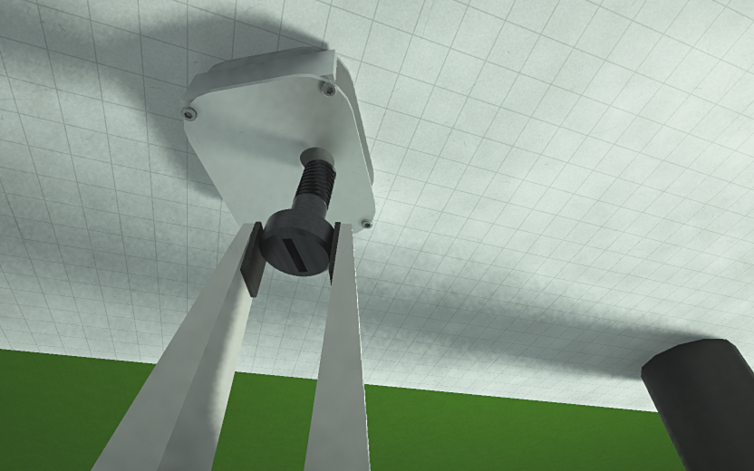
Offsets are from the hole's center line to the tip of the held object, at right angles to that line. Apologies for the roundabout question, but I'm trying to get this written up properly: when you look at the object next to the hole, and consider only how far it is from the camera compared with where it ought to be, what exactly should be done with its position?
Move it farther from the camera
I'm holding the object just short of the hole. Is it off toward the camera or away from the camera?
It's off toward the camera.
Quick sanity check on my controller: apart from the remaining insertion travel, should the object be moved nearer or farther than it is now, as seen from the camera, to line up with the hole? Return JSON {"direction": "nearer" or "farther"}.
{"direction": "farther"}
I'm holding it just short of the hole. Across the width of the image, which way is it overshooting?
To the right.
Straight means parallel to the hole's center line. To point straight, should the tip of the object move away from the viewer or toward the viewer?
away
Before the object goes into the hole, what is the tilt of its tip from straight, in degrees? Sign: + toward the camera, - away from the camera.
+4°
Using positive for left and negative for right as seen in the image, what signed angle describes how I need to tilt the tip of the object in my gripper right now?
7°
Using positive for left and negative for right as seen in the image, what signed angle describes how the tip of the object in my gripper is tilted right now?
-7°
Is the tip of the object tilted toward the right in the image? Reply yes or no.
yes
